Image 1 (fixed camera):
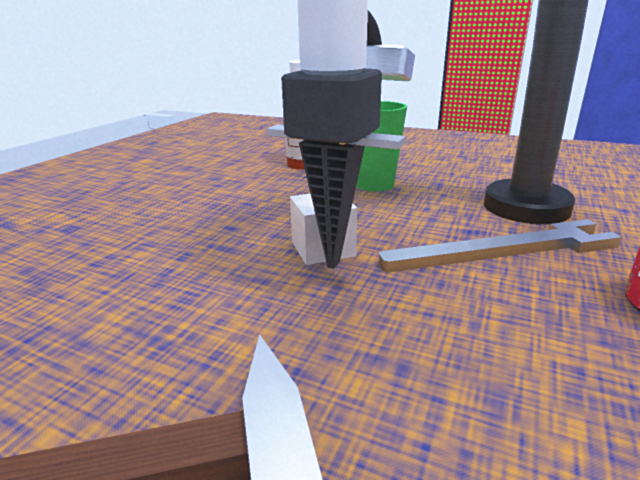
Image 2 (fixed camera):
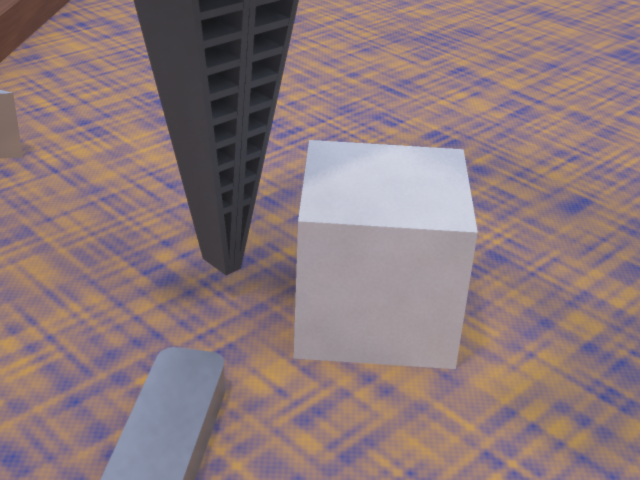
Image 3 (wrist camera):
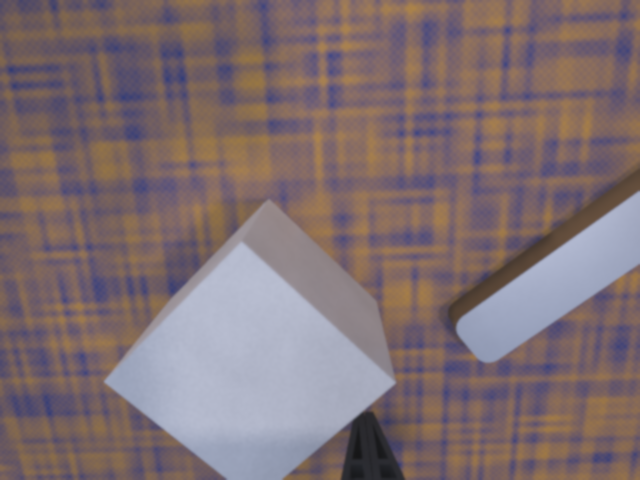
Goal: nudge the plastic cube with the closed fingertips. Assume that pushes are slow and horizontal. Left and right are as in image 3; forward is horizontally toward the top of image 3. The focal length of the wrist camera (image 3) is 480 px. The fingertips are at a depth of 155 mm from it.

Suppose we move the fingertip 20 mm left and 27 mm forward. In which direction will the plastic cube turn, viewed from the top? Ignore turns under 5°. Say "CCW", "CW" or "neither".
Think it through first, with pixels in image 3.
The push goes from (363, 427) to (301, 352).
In image 3, it goes mostly up.
The center of mass is at (262, 334). Projected to the push's height, it's at (268, 314).
The push's line passes through the center of mass.
Pushing up, through the center of mass, slides it with almost no turn.
Answer: neither

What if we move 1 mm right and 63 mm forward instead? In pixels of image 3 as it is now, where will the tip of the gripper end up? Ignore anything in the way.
(374, 238)

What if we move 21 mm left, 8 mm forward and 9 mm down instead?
(300, 389)
